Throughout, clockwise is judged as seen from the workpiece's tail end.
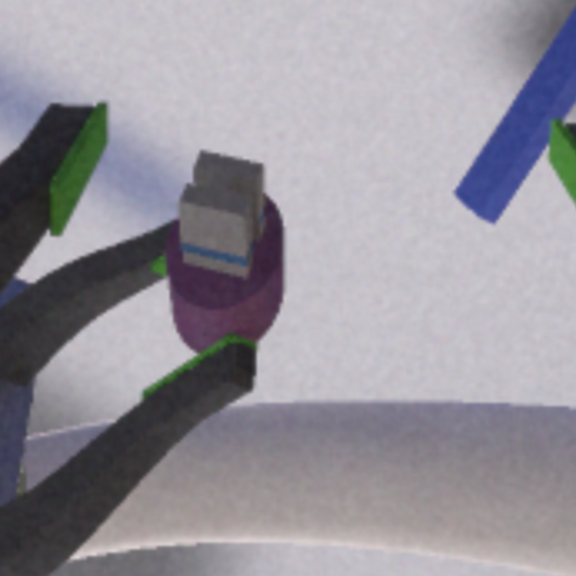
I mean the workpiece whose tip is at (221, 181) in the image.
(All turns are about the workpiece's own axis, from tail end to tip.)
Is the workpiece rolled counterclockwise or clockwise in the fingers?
counterclockwise
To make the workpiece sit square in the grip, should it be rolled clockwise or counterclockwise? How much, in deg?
18° clockwise
